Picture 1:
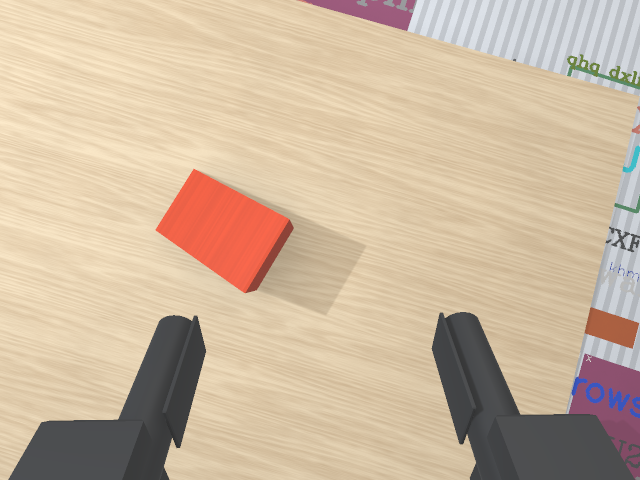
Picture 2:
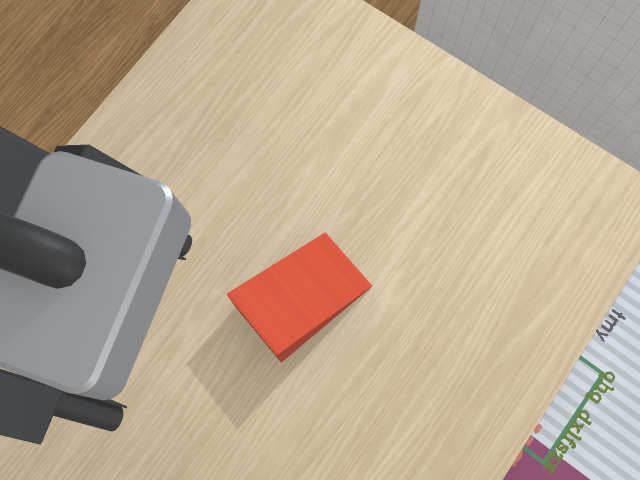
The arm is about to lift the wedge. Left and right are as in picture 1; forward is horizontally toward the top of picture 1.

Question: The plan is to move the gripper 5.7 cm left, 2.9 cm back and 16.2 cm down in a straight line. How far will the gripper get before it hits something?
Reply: About 16.8 cm
